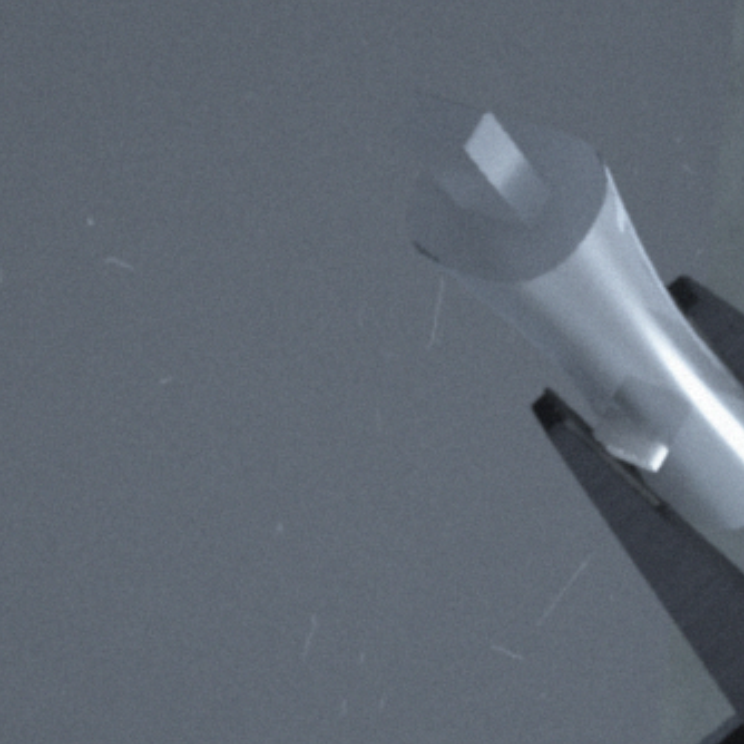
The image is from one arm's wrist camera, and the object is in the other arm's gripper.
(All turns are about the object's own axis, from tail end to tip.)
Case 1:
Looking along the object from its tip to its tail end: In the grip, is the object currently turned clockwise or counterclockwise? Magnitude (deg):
counterclockwise, 26.4 degrees
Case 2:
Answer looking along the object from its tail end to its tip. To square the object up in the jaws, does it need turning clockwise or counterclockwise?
counterclockwise
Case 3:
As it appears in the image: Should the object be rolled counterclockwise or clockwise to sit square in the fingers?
clockwise
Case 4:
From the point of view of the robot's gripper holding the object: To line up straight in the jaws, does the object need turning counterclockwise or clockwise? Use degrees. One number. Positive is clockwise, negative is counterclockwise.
-26.4
